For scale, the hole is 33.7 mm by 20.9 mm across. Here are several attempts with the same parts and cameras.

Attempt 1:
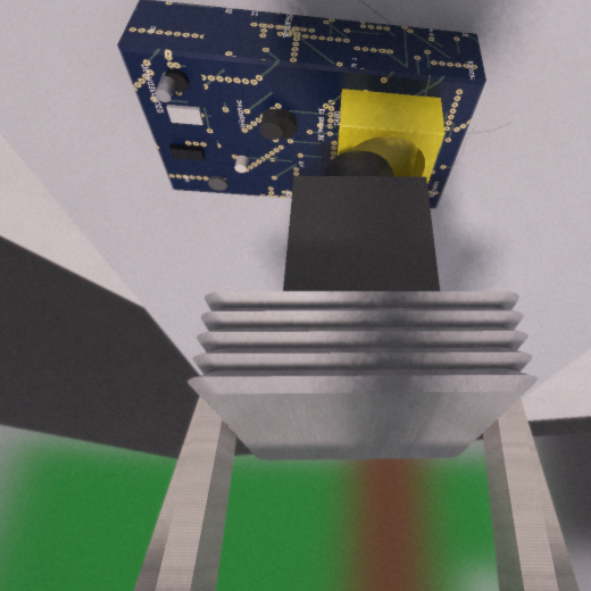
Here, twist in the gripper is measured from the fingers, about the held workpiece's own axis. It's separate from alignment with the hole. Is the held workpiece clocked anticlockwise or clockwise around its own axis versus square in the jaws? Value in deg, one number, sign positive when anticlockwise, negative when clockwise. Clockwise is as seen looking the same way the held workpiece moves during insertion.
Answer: -1.0

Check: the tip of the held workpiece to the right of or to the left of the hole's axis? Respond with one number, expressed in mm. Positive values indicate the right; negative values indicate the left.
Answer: -6.4

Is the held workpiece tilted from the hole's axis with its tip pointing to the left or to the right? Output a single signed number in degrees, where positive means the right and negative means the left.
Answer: -1.6

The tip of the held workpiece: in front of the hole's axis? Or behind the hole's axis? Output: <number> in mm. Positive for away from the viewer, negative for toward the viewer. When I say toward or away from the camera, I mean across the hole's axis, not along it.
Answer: -2.2

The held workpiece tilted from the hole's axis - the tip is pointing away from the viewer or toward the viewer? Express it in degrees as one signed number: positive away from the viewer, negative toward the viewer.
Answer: +1.6

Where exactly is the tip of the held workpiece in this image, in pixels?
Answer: [358, 190]

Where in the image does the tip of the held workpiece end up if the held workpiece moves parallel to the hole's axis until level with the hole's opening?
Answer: [358, 176]

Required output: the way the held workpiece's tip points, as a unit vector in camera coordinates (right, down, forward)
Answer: [-0.02, -0.83, 0.56]

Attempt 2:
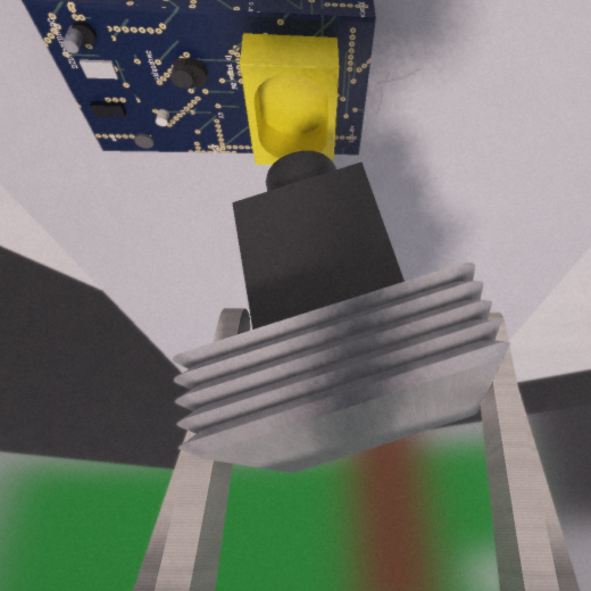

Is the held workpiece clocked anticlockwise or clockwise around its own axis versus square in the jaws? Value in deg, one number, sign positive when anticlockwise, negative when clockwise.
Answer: +9.0

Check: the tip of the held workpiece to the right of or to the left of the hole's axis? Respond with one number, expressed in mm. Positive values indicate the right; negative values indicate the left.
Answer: +4.1

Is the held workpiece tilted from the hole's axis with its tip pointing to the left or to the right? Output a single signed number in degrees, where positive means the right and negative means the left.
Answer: -11.6

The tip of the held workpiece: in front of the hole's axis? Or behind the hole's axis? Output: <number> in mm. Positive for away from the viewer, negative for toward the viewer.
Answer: -2.4

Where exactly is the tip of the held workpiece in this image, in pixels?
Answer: [307, 188]

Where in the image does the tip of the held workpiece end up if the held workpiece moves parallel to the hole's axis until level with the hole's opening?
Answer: [306, 116]

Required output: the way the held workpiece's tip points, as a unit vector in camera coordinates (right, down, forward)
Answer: [-0.27, -0.83, 0.49]

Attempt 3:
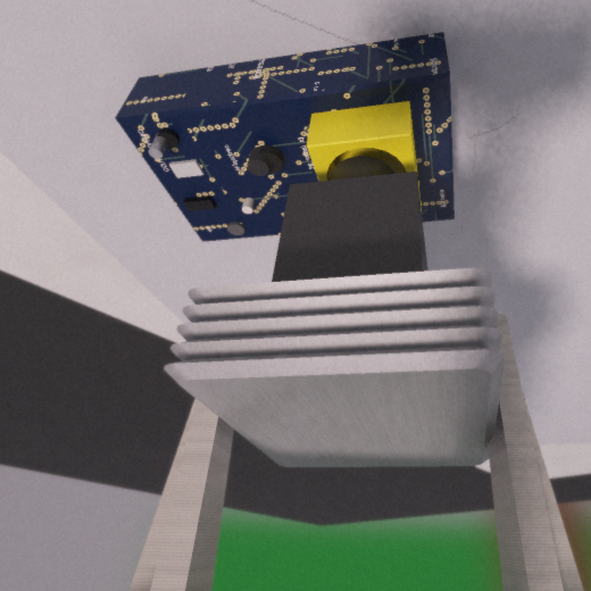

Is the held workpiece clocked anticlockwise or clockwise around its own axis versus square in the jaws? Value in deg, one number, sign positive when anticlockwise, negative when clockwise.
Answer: +10.5

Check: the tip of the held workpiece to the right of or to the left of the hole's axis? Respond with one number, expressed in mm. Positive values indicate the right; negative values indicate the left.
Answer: -0.9

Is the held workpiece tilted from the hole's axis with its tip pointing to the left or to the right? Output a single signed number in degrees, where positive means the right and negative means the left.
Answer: +0.1

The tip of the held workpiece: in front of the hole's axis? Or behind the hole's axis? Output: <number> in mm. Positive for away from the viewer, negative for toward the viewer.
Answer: +0.1

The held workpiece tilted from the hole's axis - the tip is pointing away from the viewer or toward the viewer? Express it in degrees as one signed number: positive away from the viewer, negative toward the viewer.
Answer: 0.0

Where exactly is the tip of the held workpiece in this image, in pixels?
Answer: [367, 197]

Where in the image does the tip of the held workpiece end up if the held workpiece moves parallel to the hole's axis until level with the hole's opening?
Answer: [367, 196]

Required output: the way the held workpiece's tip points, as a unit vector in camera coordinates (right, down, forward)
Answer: [0.03, -0.78, 0.62]

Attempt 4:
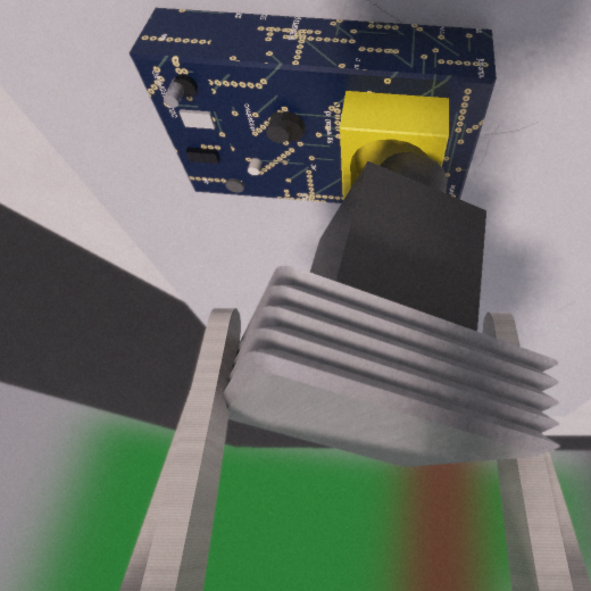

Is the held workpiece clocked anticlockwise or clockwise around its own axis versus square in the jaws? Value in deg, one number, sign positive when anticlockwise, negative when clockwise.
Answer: -20.3

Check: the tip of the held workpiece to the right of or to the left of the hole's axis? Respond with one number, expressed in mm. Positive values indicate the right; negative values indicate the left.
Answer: +3.3

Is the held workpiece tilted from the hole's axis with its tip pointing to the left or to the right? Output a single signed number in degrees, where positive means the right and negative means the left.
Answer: +6.0

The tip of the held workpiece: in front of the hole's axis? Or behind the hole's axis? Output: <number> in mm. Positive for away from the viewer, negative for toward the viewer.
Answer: -1.4

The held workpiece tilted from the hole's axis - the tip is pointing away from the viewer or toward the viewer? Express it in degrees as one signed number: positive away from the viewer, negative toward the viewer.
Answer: -0.4

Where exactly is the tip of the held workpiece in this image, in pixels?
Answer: [401, 188]

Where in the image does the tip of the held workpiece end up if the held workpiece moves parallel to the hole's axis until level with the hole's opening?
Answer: [402, 182]

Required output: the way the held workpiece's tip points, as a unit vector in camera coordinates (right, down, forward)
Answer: [0.20, -0.83, 0.52]
